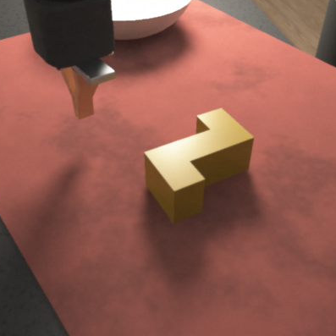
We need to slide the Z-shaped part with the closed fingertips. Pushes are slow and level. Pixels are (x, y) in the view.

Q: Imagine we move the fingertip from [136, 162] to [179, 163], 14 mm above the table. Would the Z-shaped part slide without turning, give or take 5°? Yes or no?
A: No
